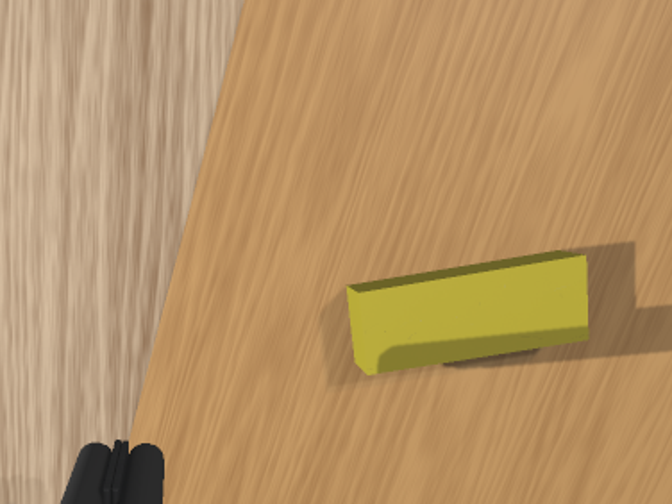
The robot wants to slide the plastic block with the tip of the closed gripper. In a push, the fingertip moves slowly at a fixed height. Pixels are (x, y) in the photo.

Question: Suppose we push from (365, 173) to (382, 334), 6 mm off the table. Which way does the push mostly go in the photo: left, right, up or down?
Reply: down

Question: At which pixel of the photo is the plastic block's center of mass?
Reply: (463, 311)

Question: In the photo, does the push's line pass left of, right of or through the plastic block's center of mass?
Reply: Left of it

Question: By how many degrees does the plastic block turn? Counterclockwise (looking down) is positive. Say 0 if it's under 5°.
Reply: 30
